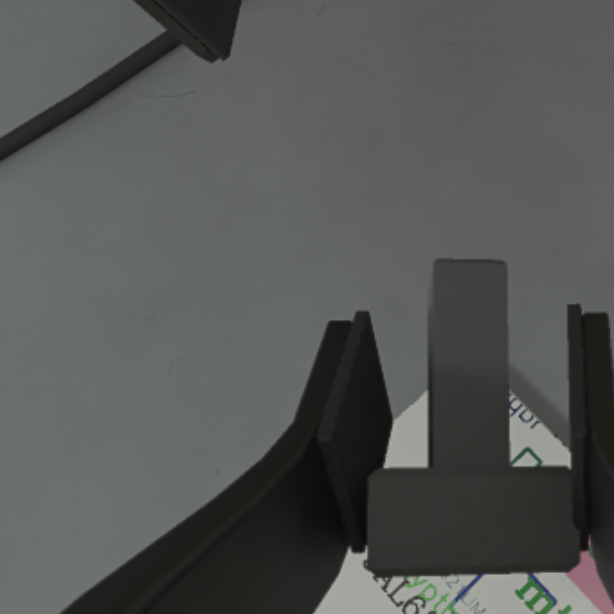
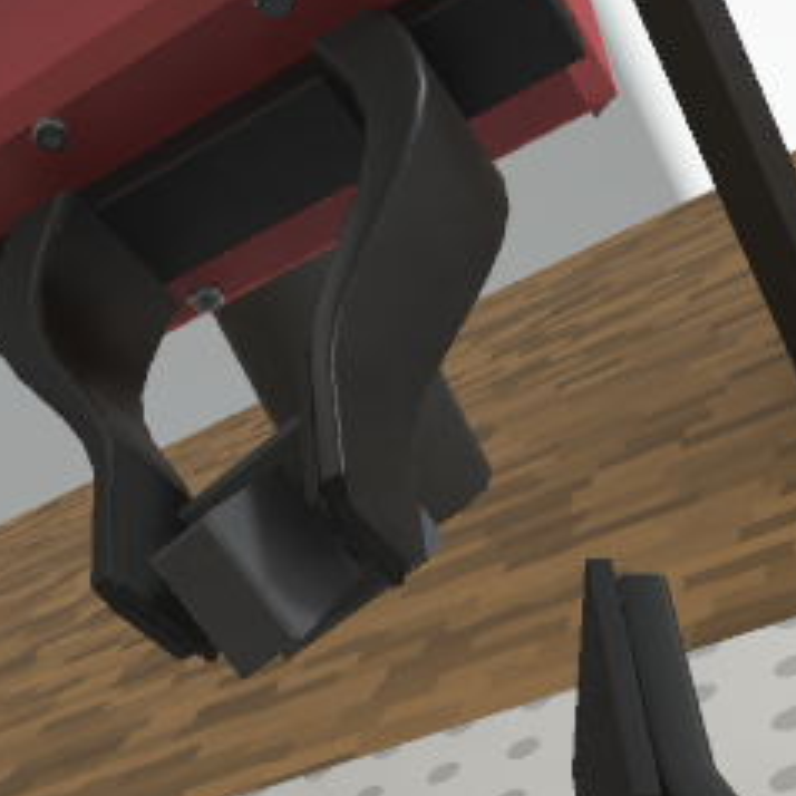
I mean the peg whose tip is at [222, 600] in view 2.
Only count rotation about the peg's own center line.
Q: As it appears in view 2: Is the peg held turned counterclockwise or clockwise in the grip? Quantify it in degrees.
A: Counterclockwise, 13°

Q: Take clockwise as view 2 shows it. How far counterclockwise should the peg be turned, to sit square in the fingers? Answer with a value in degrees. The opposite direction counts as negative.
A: -13

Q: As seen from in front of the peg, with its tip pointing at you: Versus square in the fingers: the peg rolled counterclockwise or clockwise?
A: Counterclockwise

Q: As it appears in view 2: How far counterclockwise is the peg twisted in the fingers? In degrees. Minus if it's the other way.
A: 13
